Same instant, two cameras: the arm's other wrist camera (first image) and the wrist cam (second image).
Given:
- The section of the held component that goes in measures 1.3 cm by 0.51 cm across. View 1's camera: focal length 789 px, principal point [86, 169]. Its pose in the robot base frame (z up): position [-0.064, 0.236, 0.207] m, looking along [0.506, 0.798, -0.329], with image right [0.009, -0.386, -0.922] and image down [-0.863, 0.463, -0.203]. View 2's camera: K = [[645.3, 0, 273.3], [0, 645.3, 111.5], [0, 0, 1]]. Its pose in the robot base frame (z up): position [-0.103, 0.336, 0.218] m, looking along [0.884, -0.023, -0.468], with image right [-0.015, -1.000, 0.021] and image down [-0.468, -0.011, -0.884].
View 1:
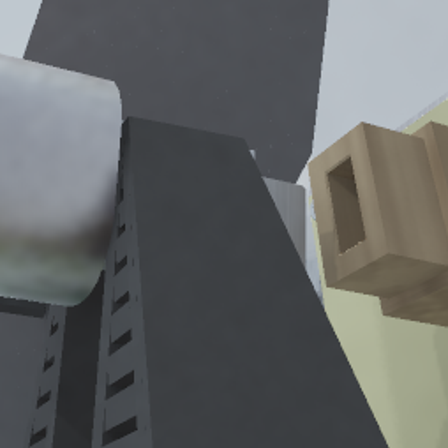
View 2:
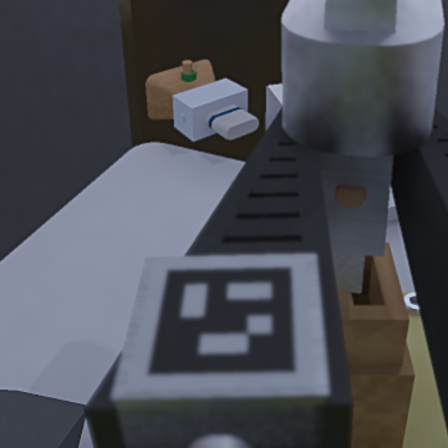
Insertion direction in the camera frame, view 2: [-0.02, 0.88, 0.47]
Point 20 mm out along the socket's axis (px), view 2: [373, 191]
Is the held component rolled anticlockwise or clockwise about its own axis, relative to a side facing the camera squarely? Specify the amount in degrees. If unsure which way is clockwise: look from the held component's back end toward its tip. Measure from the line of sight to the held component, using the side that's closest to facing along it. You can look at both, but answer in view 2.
3° clockwise
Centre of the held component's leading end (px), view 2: [349, 267]
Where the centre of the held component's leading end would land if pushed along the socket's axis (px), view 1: [331, 241]
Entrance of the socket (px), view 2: [364, 278]
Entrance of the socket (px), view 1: [344, 204]
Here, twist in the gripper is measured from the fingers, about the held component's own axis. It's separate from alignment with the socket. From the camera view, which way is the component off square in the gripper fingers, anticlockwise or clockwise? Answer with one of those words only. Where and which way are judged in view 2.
clockwise
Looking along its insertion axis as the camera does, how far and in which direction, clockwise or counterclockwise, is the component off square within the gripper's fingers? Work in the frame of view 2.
It's 11° clockwise off square in the fingers.
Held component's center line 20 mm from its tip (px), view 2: [354, 174]
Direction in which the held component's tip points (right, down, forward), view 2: [0.01, 0.89, 0.46]
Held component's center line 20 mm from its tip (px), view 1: [171, 208]
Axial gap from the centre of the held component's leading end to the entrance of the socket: 6.4 mm
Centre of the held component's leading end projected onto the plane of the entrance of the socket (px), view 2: [346, 294]
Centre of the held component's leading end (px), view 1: [296, 233]
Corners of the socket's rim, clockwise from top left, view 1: [325, 173], [349, 156], [364, 238], [338, 253]
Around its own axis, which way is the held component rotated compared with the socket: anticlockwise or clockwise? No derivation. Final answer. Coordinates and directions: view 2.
Clockwise
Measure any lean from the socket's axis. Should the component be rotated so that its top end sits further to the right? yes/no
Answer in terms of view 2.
yes
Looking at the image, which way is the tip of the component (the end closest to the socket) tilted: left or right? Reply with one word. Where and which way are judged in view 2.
right
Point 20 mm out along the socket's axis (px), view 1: [226, 177]
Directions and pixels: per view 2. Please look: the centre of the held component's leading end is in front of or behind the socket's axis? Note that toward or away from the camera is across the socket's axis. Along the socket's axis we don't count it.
In front
